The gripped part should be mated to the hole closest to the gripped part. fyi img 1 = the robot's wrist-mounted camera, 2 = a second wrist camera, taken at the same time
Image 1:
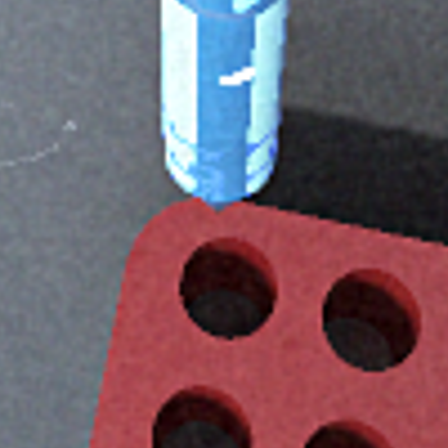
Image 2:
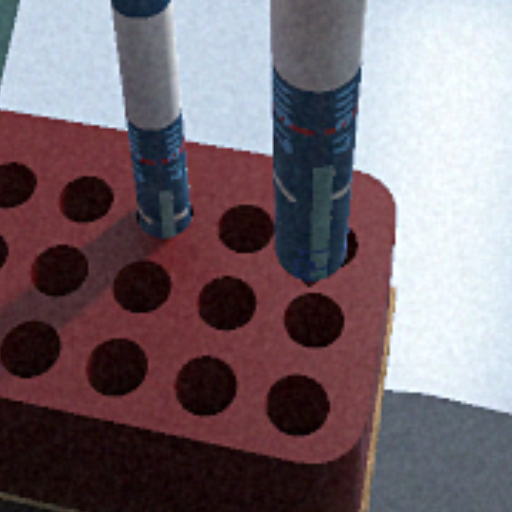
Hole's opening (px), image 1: [228, 287]
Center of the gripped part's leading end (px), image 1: [218, 207]
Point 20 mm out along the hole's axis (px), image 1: [231, 261]
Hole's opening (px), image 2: [297, 404]
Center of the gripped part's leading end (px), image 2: [309, 284]
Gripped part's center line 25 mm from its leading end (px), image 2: [311, 228]
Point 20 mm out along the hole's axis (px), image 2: [297, 356]
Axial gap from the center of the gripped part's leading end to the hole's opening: 49 mm
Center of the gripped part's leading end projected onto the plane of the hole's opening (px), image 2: [307, 410]
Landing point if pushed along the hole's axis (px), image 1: [213, 279]
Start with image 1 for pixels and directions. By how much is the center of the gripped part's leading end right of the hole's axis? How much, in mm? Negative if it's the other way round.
-2
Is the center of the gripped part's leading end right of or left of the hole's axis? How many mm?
2 mm left
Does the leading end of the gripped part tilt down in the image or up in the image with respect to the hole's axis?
Down
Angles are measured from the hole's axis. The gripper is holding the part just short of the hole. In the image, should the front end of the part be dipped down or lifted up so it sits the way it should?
up
